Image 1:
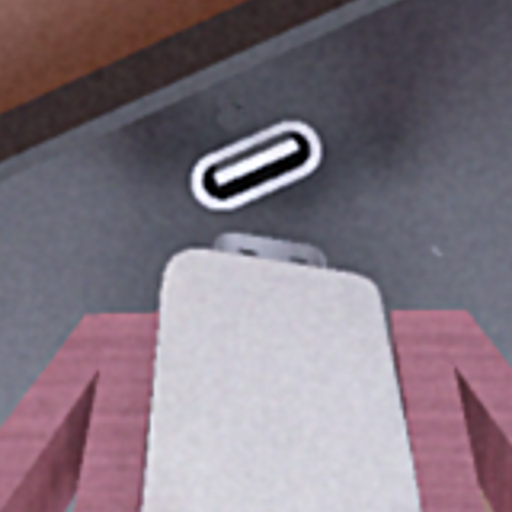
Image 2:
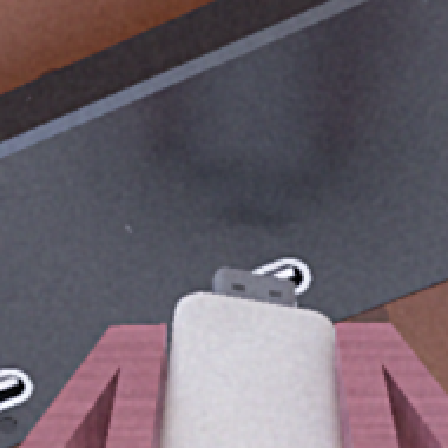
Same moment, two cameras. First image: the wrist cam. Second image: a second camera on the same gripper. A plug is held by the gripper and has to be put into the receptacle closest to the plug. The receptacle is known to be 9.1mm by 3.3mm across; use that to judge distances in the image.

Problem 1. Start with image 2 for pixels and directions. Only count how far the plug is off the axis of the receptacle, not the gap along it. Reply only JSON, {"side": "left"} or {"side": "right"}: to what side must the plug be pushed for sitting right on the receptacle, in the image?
{"side": "right"}
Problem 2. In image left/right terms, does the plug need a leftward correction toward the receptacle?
No
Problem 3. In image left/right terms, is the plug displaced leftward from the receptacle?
Yes
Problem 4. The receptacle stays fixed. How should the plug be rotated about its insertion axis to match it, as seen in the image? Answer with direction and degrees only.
counterclockwise 35.9 degrees
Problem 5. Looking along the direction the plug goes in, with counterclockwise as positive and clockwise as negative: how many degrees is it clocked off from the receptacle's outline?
-35.9°
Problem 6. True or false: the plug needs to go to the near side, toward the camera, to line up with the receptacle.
False
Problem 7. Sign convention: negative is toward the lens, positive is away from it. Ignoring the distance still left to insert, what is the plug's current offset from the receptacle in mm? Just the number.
-4.6
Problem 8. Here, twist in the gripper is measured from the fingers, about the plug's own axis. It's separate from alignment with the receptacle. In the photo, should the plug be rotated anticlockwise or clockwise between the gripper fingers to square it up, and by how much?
It should be rotated 11.1° anticlockwise between the fingers.
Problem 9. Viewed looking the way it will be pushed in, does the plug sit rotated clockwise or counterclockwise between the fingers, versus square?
clockwise
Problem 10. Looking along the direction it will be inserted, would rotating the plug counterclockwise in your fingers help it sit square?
Yes
